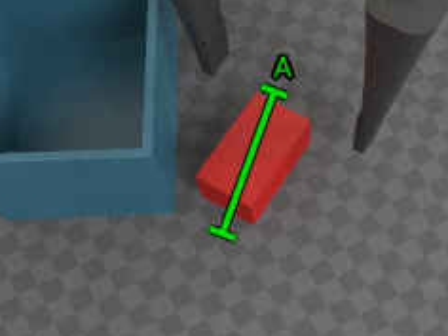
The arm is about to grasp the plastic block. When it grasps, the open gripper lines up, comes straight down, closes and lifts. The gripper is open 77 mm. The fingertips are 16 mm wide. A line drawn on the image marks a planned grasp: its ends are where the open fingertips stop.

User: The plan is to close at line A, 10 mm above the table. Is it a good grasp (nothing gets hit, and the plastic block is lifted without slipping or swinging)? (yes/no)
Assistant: yes
